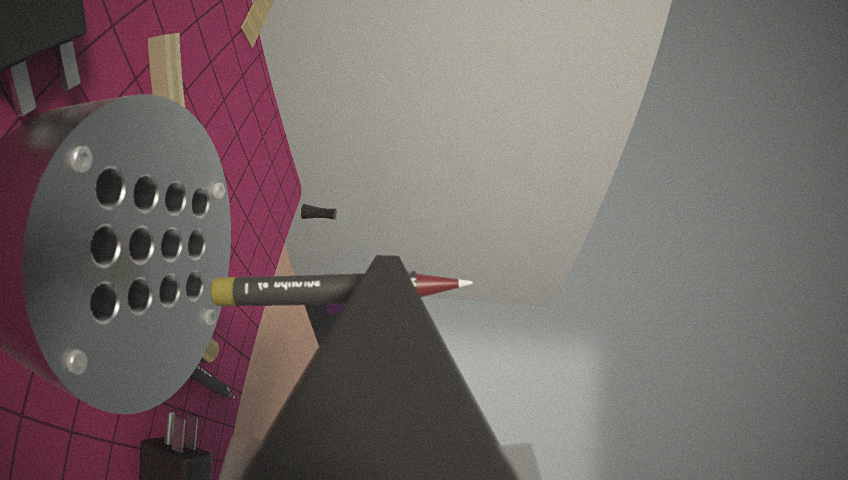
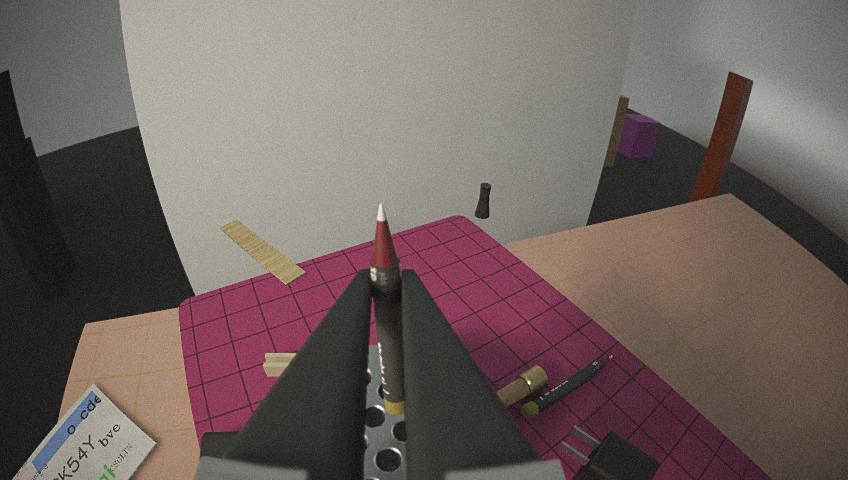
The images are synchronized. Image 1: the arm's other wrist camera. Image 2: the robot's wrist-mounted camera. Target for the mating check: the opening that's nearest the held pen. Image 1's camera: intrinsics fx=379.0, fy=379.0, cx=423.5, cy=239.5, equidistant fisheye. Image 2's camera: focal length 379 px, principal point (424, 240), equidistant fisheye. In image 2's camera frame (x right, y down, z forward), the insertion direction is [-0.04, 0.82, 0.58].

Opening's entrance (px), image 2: (405, 430)
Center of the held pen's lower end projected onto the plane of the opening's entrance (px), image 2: (397, 430)
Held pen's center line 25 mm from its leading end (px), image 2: (393, 364)
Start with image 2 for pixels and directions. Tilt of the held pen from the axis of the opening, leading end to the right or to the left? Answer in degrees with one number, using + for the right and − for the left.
3
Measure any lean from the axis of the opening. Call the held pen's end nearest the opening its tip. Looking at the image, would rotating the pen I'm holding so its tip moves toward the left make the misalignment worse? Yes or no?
No
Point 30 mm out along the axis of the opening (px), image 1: (237, 303)
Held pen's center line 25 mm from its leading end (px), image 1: (283, 290)
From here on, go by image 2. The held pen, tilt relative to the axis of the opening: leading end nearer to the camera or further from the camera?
Nearer
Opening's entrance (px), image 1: (170, 290)
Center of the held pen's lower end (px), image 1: (214, 291)
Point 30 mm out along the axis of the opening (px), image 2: (405, 397)
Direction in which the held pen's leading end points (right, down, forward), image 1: [-0.99, 0.04, -0.13]
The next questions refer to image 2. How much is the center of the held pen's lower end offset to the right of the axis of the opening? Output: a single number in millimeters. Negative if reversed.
-3.2
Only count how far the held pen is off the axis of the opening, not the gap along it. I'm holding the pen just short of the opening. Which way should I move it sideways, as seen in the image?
Right.
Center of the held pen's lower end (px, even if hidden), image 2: (397, 408)
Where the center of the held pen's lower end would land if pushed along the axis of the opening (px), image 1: (168, 282)
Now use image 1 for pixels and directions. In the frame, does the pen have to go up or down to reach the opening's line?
It has to go down in the frame.
